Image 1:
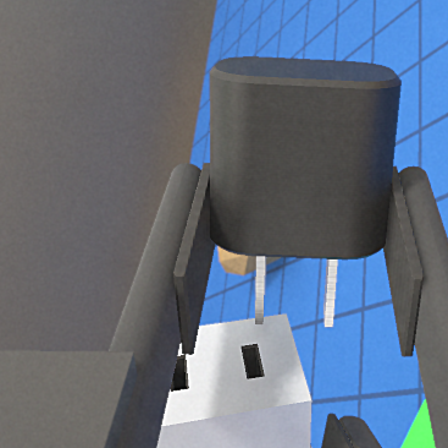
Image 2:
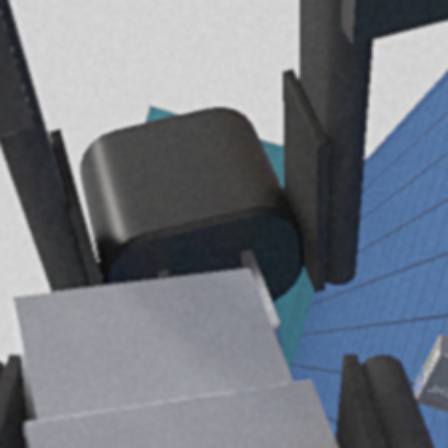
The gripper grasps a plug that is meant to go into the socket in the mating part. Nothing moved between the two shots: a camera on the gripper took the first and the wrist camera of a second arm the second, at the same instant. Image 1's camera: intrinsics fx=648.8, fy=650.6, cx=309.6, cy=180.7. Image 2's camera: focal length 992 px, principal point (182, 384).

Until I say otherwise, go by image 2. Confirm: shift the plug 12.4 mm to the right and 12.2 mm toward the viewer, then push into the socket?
Not yet. That move goes the wrong way. Tilt the plug's tail end 11° toward the viewer, pivoting on its tip. Twist it 13° anticlockwise, as seen from its tail end. Move the plug 12.4 mm to the left and 12.2 mm toward the viewer. Then slide it straight in.
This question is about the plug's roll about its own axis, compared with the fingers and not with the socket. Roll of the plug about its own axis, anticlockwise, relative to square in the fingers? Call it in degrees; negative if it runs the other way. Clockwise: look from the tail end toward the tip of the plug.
0
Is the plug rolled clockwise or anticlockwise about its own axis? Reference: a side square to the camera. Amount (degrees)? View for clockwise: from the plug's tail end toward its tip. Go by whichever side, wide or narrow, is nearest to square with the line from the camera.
anticlockwise, 7°
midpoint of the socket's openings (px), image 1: (215, 366)
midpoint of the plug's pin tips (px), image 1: (293, 318)
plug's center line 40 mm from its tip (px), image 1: (304, 108)
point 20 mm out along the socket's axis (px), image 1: (208, 275)
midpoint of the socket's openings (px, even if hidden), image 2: (128, 336)
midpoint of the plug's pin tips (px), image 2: (231, 352)
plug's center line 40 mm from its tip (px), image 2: (177, 187)
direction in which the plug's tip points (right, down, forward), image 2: [0.19, 0.71, -0.68]
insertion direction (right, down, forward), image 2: [0.25, 0.81, -0.53]
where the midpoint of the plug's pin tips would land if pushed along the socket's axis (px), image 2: (233, 357)
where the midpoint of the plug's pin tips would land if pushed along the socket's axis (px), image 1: (293, 321)
